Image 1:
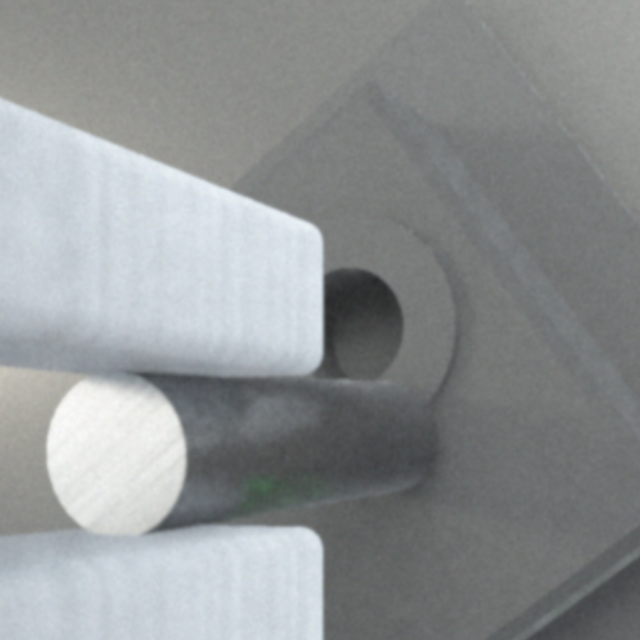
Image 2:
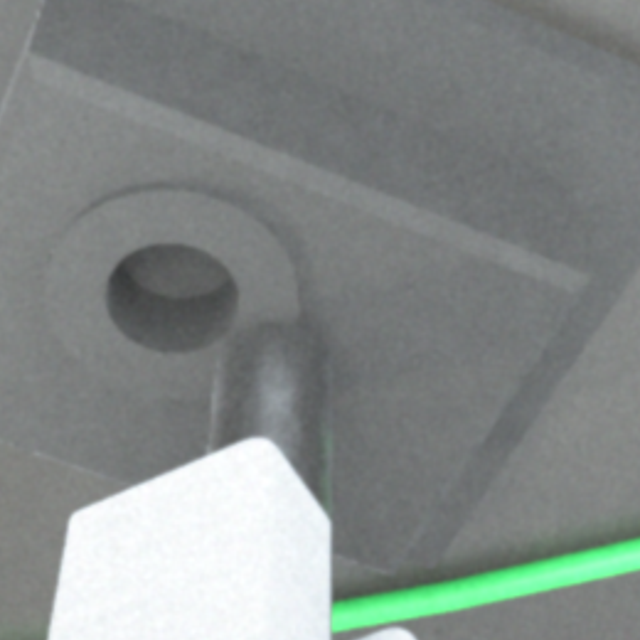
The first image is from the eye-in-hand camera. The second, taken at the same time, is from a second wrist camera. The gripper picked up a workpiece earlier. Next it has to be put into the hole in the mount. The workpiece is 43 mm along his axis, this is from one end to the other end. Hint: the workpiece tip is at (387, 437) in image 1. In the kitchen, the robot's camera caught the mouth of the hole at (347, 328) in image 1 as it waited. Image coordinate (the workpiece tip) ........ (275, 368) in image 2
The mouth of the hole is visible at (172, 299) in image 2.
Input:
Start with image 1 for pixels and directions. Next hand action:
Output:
Swing the workpiece's rear end 3° up in the image, pivoting on its tip. Shift the workpiece 10.9 mm up in the image and 6.5 mm farther from the camera. Then slide it straight in.

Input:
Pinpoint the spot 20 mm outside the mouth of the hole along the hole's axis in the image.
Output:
(249, 305)

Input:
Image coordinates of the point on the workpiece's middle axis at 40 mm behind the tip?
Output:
(144, 453)

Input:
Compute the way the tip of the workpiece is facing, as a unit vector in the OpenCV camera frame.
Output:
[0.33, -0.04, 0.94]

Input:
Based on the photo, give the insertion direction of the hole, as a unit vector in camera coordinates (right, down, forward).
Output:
[0.30, 0.00, 0.95]

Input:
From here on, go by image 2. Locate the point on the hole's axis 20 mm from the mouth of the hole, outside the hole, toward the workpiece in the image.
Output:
(155, 431)

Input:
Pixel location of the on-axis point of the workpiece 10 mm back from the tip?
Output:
(271, 436)

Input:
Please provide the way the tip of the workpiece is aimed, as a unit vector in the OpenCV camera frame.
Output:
[0.02, -0.61, 0.79]

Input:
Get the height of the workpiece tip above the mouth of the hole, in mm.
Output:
0.5 mm

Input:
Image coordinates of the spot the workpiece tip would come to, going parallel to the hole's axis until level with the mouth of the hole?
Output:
(275, 365)

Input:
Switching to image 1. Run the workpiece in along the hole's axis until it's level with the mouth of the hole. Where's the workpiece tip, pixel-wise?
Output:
(389, 437)

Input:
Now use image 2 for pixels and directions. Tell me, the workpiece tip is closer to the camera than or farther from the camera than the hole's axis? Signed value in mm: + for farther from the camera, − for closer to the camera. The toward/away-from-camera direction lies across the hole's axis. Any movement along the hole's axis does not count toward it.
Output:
+7.0

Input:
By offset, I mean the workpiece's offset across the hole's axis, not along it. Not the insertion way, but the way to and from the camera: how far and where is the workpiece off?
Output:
7.0 mm too far from the camera
